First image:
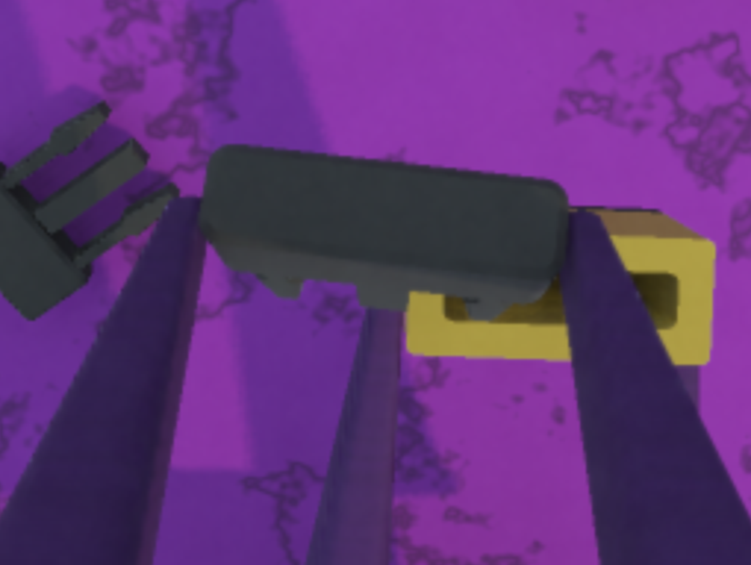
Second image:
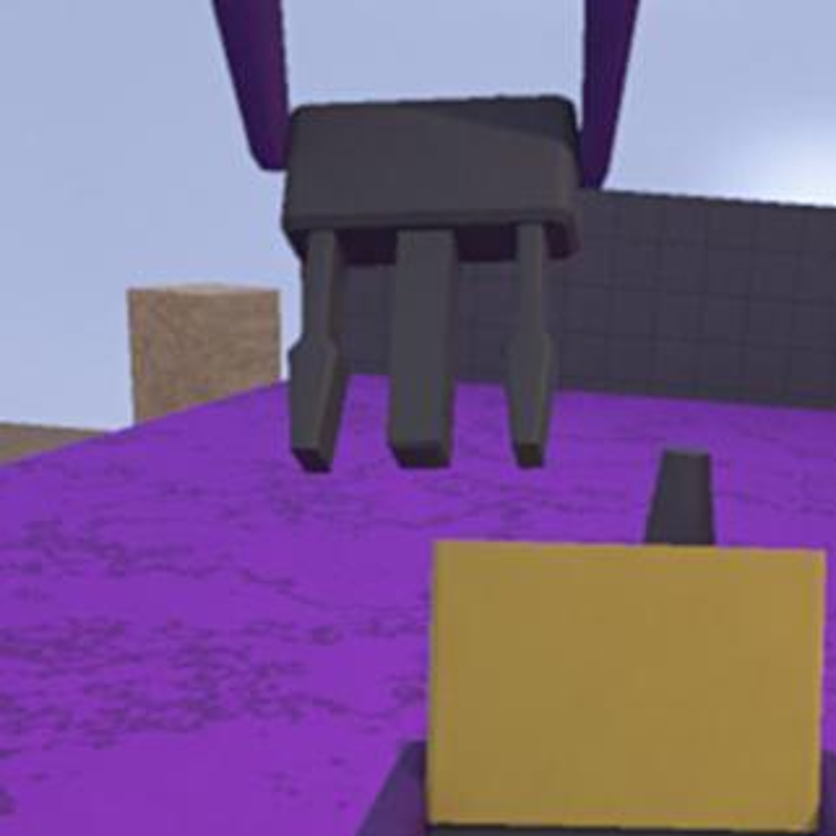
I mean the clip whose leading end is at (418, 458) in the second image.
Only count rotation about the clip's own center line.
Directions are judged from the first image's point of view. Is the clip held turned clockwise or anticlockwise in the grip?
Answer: clockwise
